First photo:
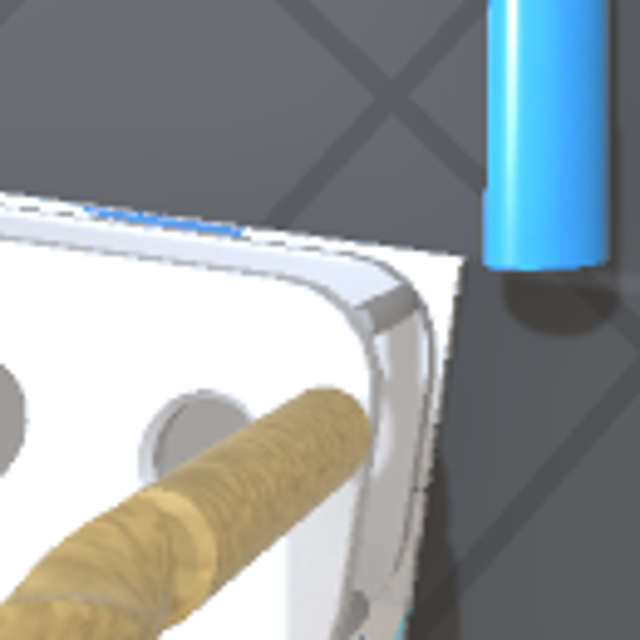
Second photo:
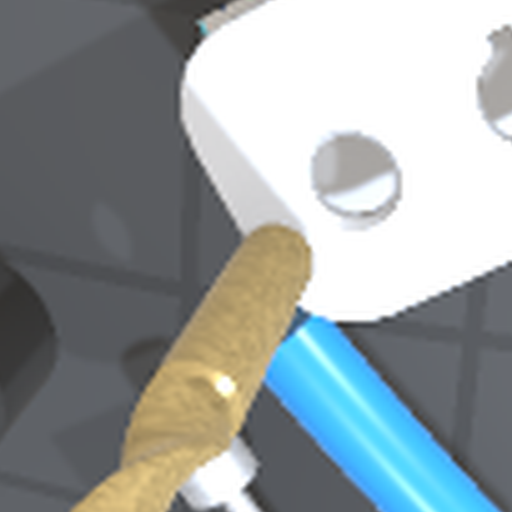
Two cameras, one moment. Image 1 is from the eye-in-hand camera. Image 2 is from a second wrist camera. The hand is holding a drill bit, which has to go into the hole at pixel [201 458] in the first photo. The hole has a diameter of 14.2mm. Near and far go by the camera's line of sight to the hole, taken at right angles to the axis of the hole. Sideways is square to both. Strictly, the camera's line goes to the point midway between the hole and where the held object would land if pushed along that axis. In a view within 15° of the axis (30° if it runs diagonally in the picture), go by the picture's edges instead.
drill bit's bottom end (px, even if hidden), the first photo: [326, 434]
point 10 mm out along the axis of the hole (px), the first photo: [166, 480]
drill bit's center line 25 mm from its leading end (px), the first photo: [248, 490]
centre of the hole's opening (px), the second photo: [349, 181]
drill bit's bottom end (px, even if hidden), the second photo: [279, 256]
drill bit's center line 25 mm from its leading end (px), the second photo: [240, 324]
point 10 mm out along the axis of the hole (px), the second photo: [338, 202]
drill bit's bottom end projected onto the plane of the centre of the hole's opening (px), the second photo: [282, 251]
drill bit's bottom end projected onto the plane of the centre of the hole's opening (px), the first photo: [331, 430]

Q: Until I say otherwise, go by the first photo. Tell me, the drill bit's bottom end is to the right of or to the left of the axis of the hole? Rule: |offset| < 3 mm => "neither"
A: right

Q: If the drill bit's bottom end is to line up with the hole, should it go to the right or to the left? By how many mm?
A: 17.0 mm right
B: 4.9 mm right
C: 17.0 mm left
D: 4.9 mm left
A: C

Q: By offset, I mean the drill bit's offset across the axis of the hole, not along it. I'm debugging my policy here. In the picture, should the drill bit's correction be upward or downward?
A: Downward

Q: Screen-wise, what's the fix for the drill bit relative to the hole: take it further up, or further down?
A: Take it further down on the screen.

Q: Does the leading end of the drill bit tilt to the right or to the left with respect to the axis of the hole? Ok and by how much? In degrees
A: 0°
